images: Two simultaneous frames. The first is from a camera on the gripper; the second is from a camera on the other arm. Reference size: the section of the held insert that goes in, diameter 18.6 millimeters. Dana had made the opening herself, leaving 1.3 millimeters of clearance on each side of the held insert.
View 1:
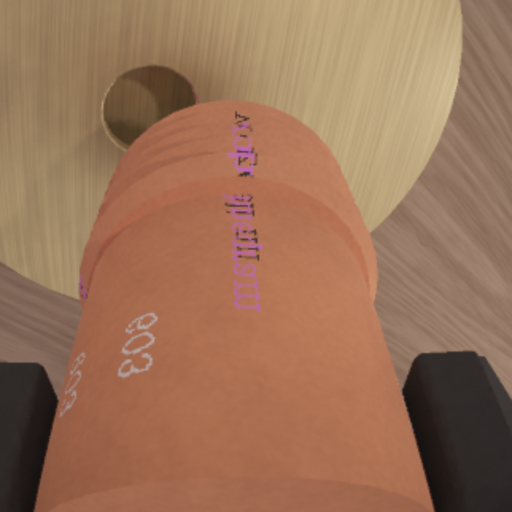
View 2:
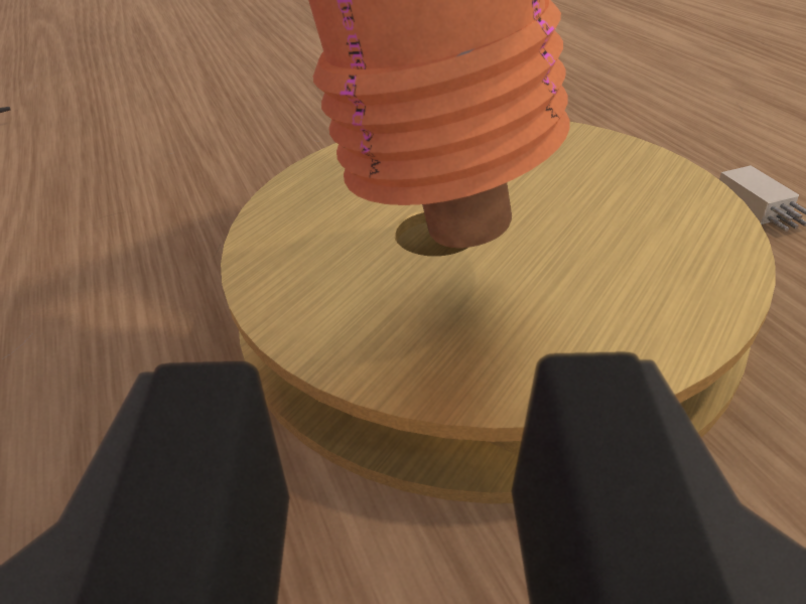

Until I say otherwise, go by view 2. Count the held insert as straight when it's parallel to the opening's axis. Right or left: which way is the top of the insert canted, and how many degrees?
Left, 10 degrees

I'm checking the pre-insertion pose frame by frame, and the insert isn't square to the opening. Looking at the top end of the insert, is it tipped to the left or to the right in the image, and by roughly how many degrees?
To the left, about 10°

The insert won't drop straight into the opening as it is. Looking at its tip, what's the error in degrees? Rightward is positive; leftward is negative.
+10°

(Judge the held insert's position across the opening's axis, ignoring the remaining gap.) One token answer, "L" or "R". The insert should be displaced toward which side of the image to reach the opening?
L

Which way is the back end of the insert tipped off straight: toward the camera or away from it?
The back end is tipped away from the camera.

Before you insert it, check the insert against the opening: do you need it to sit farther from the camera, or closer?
Farther

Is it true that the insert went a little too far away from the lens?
No

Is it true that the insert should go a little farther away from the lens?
Yes
